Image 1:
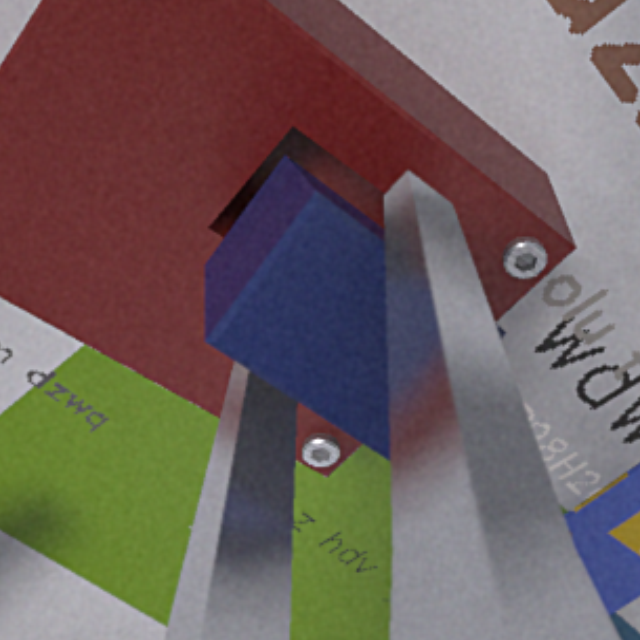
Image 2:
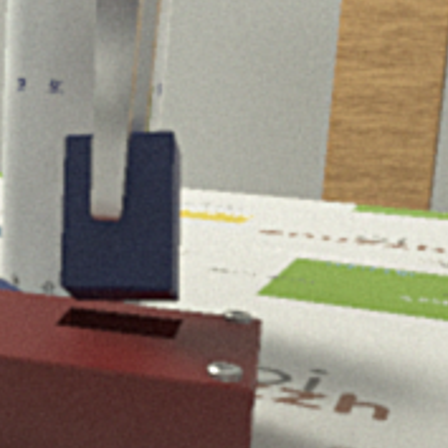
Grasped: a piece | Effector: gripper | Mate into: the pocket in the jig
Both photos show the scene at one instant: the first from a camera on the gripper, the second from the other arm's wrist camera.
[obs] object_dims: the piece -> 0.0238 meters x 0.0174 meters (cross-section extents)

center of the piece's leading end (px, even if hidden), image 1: (318, 261)
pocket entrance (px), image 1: (326, 231)
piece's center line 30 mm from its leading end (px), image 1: (353, 324)
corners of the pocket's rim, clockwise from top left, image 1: (292, 125), (441, 235), (354, 323), (207, 227)
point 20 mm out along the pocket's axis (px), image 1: (322, 316)
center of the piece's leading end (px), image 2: (120, 296)
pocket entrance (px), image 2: (119, 322)
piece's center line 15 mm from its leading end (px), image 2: (122, 230)
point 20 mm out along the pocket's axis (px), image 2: (126, 233)
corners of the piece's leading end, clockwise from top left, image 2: (63, 289), (169, 290), (176, 302), (76, 301)
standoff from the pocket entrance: 6 mm
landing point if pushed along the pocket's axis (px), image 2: (118, 323)
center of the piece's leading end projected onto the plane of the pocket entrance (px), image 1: (320, 237)
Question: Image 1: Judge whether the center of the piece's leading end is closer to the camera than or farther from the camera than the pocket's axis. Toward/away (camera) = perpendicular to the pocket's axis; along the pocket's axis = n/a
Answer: farther
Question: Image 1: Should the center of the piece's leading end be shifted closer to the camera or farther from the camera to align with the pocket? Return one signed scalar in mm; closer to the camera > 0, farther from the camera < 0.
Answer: 1
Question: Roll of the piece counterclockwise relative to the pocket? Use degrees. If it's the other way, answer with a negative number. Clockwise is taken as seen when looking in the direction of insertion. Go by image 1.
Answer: 0
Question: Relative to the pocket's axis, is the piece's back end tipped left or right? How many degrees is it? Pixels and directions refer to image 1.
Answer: right, 7 degrees
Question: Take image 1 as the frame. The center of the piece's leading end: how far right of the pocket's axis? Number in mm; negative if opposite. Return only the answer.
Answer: -1
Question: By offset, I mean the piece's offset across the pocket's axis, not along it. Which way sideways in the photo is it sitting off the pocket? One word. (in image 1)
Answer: left
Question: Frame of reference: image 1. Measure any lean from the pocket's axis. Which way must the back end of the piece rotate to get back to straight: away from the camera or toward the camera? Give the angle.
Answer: Away from the camera, 20°
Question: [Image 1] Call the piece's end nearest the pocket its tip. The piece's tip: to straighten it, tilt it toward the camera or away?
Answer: Toward, by 20°.
